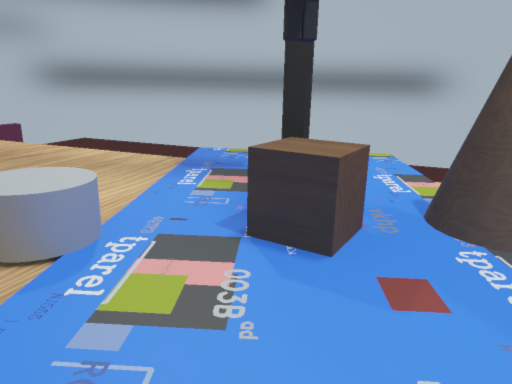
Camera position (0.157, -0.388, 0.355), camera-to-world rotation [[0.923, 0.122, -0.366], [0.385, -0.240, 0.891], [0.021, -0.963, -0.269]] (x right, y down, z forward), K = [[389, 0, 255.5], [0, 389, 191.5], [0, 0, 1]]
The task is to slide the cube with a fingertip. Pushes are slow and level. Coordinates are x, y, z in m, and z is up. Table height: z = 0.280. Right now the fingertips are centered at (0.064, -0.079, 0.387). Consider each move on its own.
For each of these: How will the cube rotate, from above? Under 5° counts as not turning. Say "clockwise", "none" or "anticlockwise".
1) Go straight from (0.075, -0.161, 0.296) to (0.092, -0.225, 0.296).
anticlockwise
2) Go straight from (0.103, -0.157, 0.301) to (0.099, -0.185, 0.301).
anticlockwise
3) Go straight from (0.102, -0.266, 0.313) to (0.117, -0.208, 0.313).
anticlockwise
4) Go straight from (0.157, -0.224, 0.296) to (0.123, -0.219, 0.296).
clockwise
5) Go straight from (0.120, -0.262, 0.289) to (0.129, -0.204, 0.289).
anticlockwise
